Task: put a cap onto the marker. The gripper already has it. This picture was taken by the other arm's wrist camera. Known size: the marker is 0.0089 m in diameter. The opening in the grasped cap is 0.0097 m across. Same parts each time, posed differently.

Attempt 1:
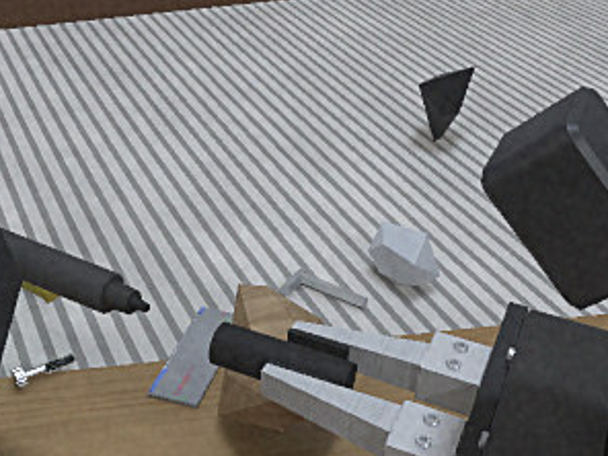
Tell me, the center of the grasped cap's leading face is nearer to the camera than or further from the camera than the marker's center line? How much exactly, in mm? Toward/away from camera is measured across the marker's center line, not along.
further, 1.4 mm
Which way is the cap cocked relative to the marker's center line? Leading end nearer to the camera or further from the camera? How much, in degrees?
nearer, 4°
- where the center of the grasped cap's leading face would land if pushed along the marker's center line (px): (147, 313)

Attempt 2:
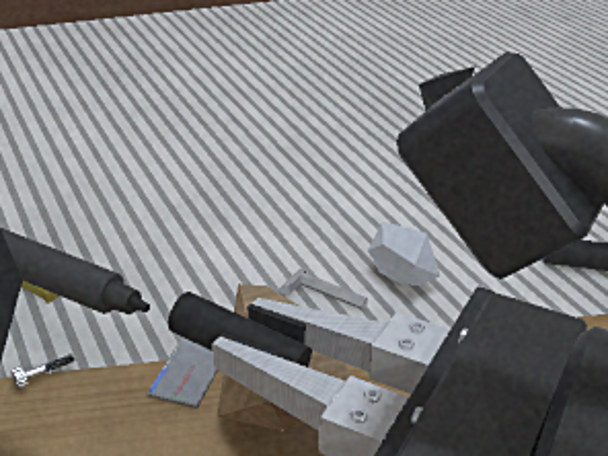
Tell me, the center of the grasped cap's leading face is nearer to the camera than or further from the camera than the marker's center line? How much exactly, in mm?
nearer, 2.3 mm
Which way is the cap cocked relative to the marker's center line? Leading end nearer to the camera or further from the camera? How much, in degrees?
nearer, 3°
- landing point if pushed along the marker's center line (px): (147, 298)

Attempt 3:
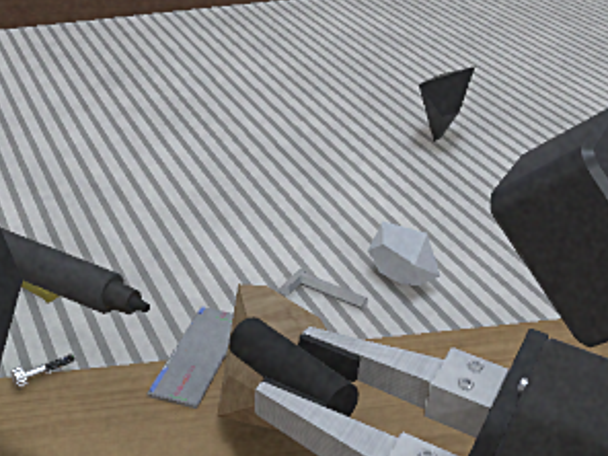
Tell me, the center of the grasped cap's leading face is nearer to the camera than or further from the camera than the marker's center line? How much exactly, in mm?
further, 5.1 mm
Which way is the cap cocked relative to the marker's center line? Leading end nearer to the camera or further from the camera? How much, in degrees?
further, 18°
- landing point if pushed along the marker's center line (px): (159, 301)

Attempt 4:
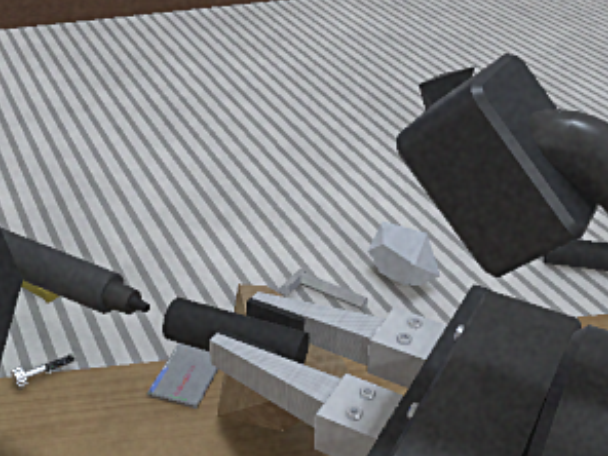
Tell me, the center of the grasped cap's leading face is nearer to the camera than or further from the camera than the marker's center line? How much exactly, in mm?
nearer, 2.3 mm
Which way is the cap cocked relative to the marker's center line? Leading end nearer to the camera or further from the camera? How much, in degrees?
nearer, 5°
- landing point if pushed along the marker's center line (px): (144, 306)

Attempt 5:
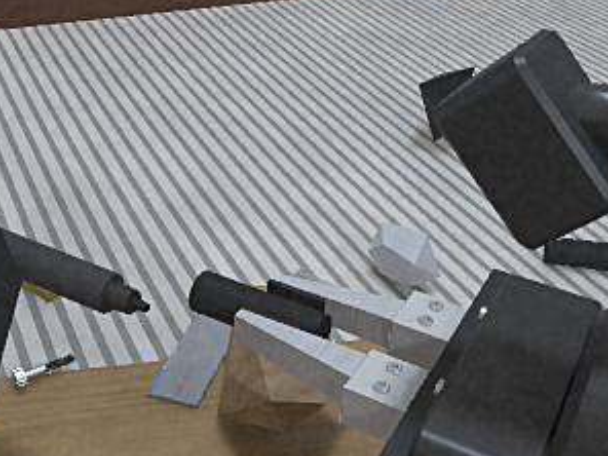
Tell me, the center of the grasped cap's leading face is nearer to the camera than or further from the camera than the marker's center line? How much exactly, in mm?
further, 0.7 mm
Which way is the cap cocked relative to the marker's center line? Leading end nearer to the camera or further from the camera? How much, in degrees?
0°
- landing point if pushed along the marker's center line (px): (162, 276)

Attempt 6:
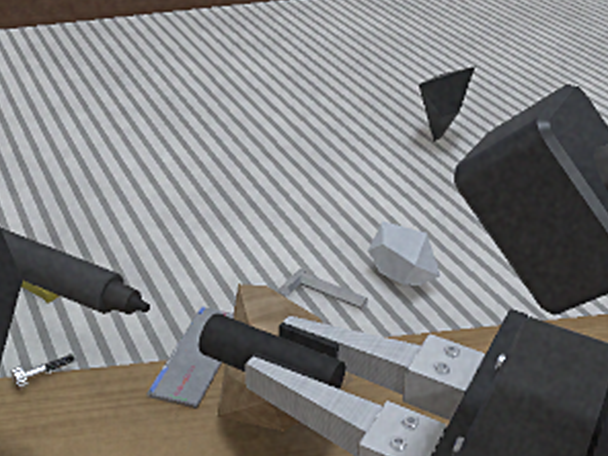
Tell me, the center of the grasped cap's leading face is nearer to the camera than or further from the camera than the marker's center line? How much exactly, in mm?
0.0 mm
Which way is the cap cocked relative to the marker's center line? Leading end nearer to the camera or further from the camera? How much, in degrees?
0°
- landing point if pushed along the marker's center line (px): (147, 308)
